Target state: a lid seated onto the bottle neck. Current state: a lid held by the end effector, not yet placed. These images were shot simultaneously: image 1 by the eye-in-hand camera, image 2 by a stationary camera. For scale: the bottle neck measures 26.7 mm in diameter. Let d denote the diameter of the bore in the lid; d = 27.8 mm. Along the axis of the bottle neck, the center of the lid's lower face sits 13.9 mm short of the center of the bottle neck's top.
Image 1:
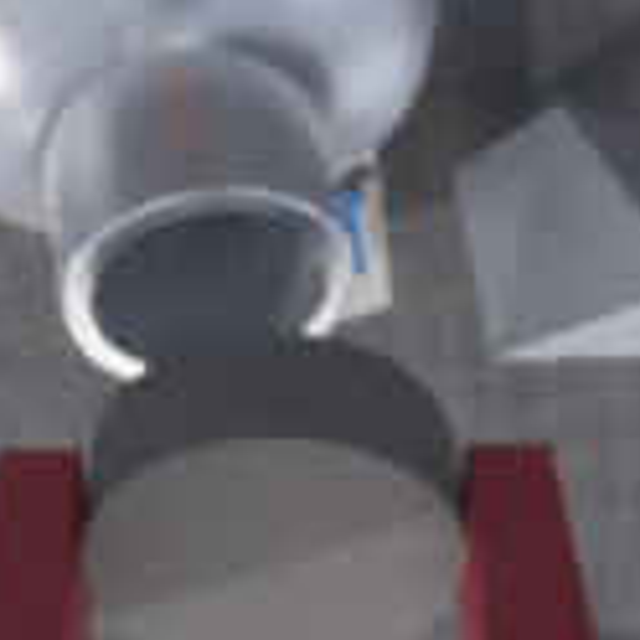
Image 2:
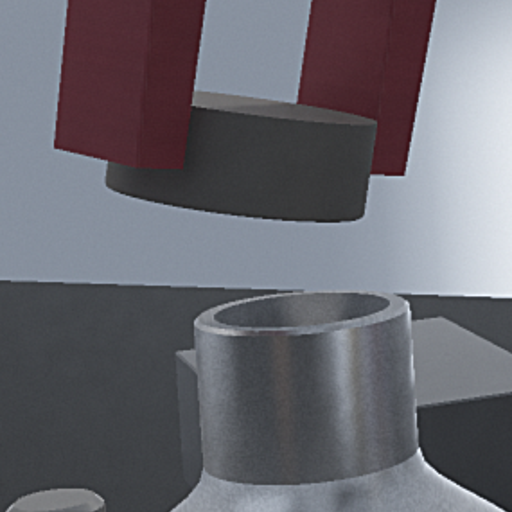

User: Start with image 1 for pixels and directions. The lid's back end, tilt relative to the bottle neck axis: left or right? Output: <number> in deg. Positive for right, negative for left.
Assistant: -8
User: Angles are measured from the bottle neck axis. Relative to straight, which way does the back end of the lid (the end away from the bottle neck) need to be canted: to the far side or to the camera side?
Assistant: Far side
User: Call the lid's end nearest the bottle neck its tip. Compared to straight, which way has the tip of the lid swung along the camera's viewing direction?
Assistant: Away from the camera
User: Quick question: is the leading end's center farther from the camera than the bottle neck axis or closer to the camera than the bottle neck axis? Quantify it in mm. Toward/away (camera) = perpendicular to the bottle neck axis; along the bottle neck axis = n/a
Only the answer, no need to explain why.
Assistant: farther, 7.2 mm
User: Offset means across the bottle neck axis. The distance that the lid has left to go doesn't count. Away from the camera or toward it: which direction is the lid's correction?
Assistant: Toward the camera.
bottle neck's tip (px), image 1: (209, 296)
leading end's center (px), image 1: (273, 461)
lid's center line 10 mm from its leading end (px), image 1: (274, 550)
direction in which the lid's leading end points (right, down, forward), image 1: [0.00, -0.73, 0.68]
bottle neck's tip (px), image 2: (302, 309)
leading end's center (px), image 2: (235, 200)
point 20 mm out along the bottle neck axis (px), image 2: (292, 150)
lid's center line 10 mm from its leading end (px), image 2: (247, 121)
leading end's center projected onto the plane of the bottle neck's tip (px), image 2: (243, 310)
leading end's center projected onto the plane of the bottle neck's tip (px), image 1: (248, 340)
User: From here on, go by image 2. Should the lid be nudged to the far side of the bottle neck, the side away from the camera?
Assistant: No
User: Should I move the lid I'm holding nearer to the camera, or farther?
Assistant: I should move it nearer.
